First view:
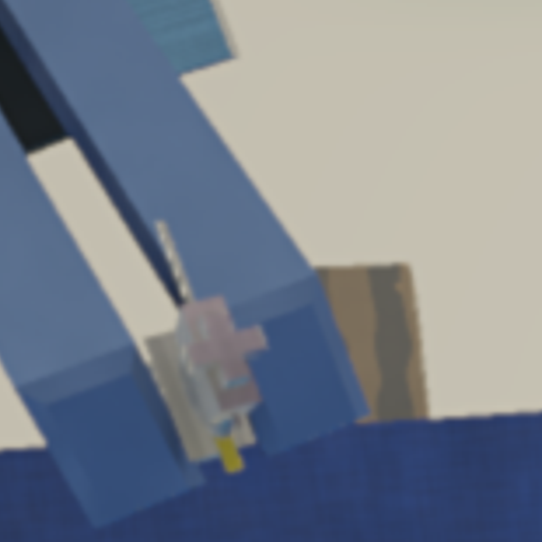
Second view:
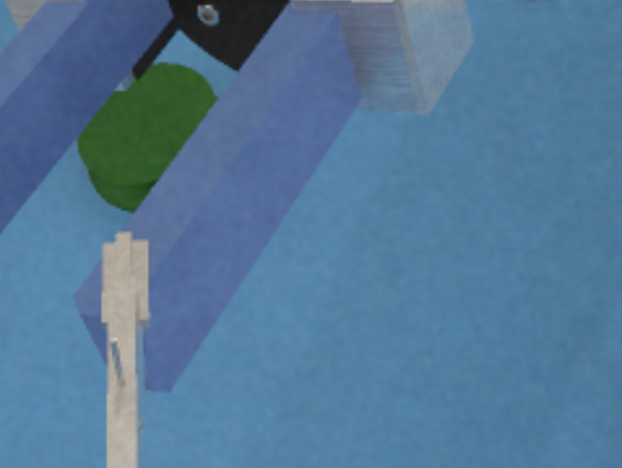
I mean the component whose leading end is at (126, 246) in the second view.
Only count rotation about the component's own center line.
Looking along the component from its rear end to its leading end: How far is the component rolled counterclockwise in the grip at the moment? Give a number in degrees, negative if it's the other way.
7
